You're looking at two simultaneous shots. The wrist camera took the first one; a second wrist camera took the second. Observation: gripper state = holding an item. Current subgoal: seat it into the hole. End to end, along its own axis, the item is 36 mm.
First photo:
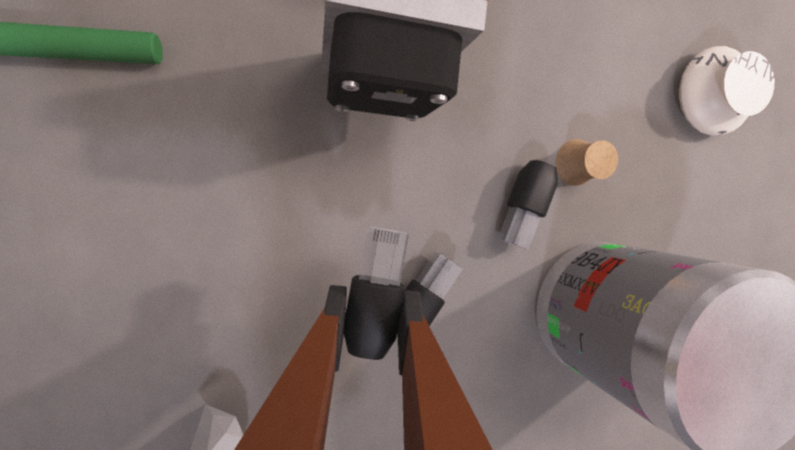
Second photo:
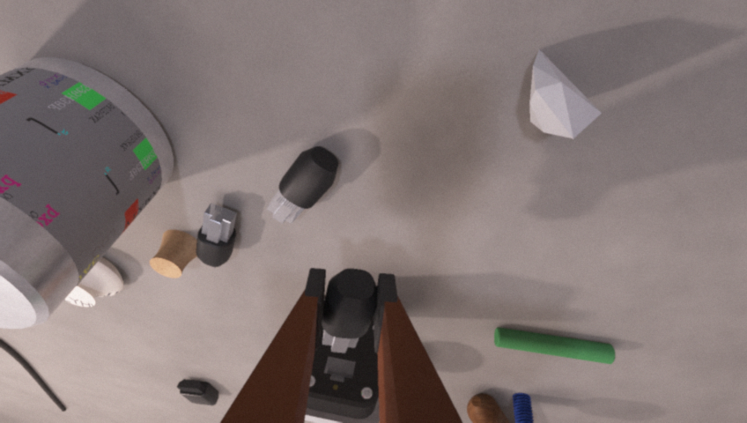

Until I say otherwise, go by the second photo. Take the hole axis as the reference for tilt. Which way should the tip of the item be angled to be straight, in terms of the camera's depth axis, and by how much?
Toward the camera, 2°

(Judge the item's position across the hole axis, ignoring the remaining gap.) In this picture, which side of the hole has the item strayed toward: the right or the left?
It has strayed toward the left.

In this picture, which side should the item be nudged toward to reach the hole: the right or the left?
It should be nudged toward the right.

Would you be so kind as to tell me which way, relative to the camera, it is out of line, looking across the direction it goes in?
Toward the camera

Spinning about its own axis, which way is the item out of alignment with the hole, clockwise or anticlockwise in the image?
It's out anticlockwise.

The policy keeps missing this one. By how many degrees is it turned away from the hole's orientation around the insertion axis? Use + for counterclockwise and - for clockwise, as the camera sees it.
8°

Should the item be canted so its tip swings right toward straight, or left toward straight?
Right
